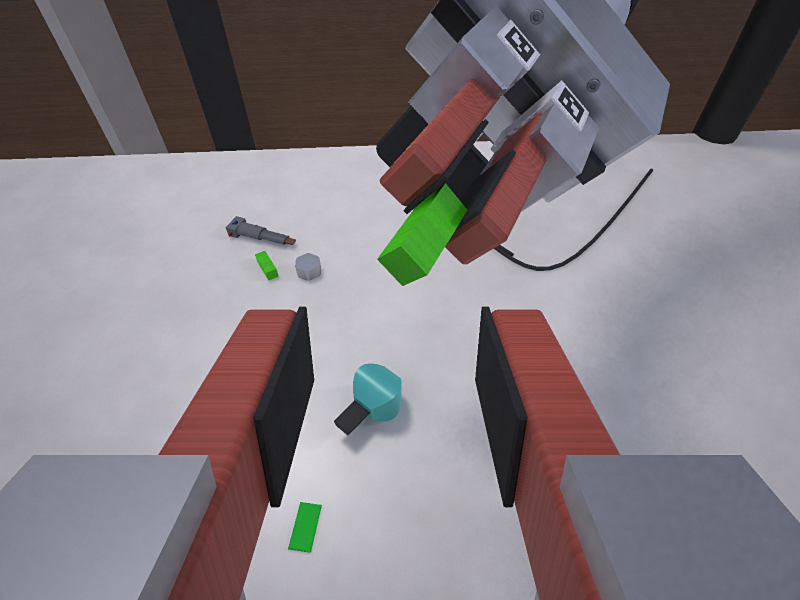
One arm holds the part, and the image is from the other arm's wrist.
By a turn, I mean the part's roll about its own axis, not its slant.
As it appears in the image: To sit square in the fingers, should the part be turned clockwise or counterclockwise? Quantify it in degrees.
6° counterclockwise

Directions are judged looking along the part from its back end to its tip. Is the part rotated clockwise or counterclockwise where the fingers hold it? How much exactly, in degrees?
6° counterclockwise
